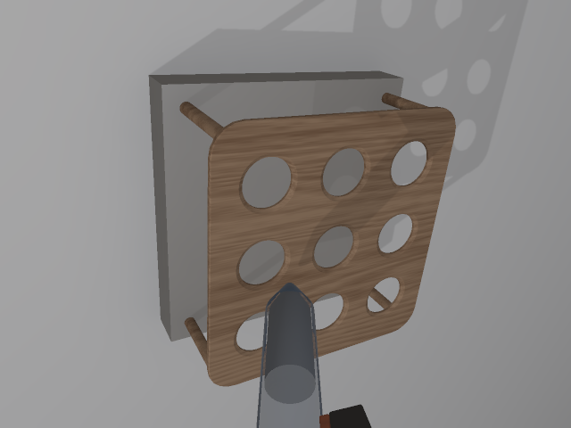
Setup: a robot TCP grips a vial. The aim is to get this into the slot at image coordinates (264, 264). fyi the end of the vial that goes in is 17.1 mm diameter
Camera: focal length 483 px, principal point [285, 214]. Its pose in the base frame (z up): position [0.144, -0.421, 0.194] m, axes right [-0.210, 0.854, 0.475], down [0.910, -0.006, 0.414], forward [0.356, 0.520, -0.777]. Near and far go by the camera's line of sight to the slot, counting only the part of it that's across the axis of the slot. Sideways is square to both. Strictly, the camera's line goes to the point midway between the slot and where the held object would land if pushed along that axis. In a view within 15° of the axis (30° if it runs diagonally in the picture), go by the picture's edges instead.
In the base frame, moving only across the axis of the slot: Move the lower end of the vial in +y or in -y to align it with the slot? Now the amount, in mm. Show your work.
Move right ≈ -1.5 mm, along [-0.73, 0.69, 0.00]
Move away from the camera ≈ -11.5 mm, along [0.69, 0.73, 0.00]
y: -1.5 × 0.69 + -11.5 × 0.73 = -9.4 mm
=> -y, 9.4 mm
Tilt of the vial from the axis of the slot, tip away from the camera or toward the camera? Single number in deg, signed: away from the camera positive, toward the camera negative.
+20
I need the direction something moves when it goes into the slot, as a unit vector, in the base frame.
[0.00, 0.00, -1.00]
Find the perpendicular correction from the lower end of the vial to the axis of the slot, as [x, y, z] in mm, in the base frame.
[-6.8, -9.4, 0.0]
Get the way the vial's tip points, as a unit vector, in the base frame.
[-0.05, 0.48, -0.87]
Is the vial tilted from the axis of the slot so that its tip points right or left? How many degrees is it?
Right, 22°
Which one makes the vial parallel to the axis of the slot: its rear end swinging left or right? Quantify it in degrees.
Right, 22°
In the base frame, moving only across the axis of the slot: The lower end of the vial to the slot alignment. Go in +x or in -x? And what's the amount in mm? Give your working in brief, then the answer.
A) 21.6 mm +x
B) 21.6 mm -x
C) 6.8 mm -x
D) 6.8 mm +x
Move right ≈ -1.5 mm, along [-0.73, 0.69, 0.00]
Move away from the camera ≈ -11.5 mm, along [0.69, 0.73, 0.00]
x: -1.5 × -0.73 + -11.5 × 0.69 = -6.8 mm
=> C
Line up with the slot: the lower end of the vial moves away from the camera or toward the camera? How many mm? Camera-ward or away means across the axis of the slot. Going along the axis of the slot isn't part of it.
Toward, 11.5 mm
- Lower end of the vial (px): [289, 287]
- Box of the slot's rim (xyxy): [240, 241, 286, 286]
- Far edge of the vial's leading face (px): [292, 291]
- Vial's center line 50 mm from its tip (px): [289, 384]
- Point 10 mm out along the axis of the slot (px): [276, 278]
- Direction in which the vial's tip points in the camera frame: [0.01, -0.41, 0.91]
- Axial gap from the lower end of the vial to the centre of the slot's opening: 6.3 mm
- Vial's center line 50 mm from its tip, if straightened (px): [371, 377]
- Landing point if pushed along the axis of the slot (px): [281, 278]
